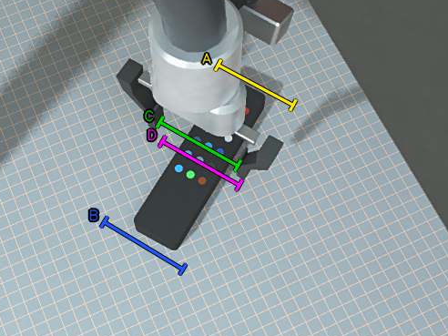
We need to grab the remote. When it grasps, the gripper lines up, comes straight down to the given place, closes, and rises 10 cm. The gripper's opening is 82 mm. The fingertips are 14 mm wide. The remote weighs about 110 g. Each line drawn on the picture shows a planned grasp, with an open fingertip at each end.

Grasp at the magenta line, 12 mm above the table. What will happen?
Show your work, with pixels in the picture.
Open fingertips: [162, 141] and [239, 185]
Way in: clear.
The fingers overlap it by 6 mm from their tips.
Width at the pads: 44 mm
Once gripped, the pads press on it head-on.
Weight: about 110 g
Center of mass: [201, 160], 4 mm horizontally from the middle of where it's gripped
The pads can hold that.
Answer: It's held firmly, and lifts cleanly.
